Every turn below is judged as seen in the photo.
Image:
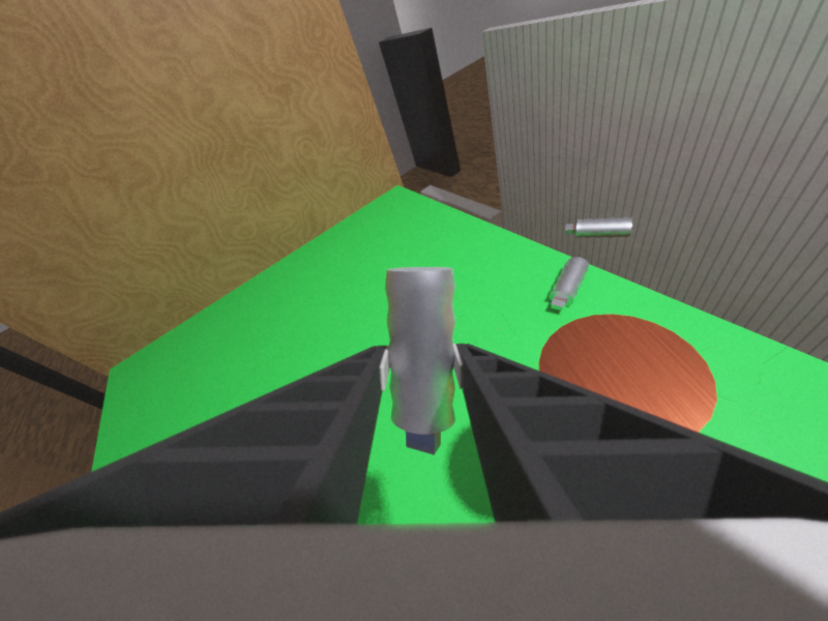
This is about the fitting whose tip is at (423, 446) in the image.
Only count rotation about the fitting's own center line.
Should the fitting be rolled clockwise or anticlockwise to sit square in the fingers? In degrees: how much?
26° anticlockwise
